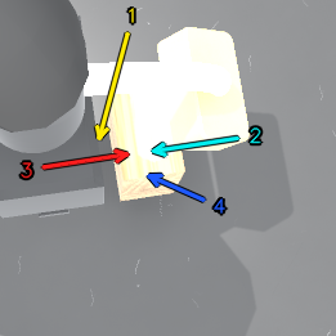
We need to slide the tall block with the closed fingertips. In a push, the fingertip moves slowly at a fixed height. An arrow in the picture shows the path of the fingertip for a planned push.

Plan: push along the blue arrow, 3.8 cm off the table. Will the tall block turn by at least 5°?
Yes.

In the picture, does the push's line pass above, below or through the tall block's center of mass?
Below it

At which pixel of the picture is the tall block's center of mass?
(142, 143)

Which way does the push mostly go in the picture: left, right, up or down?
left

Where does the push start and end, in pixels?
From (203, 199) to (149, 176)
